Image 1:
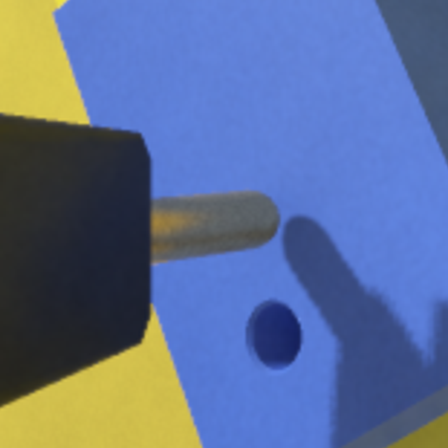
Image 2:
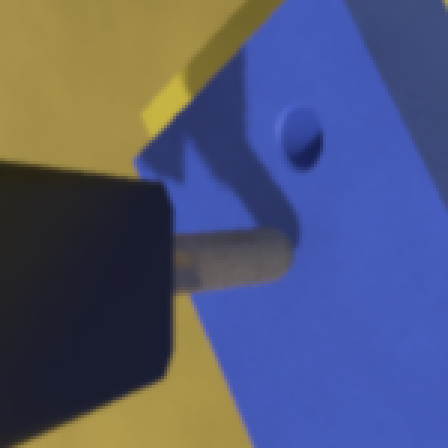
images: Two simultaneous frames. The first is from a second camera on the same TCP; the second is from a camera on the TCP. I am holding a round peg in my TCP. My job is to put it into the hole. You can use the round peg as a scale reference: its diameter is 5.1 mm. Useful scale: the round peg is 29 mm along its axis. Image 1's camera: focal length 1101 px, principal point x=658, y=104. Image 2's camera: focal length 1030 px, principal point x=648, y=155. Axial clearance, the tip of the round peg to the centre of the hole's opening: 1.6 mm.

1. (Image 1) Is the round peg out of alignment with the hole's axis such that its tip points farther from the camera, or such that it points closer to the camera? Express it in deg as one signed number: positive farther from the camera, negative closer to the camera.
-3
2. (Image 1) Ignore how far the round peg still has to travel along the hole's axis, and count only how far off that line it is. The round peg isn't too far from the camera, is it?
No, it isn't.
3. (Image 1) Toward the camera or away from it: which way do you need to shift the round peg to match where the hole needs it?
Away
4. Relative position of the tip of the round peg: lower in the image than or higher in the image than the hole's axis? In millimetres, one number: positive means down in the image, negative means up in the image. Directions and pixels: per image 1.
-10.3
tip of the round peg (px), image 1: x=271, y=217
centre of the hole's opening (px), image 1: x=273, y=337
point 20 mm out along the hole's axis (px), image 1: x=64, y=372
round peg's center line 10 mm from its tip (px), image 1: x=172, y=228
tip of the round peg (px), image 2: x=286, y=252
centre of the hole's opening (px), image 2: x=298, y=138
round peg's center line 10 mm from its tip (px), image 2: x=193, y=262
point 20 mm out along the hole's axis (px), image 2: x=88, y=151
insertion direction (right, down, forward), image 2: [0.51, -0.06, 0.86]
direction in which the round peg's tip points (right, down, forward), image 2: [0.47, 0.00, 0.88]
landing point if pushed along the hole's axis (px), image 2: x=299, y=250
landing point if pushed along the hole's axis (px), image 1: x=284, y=216
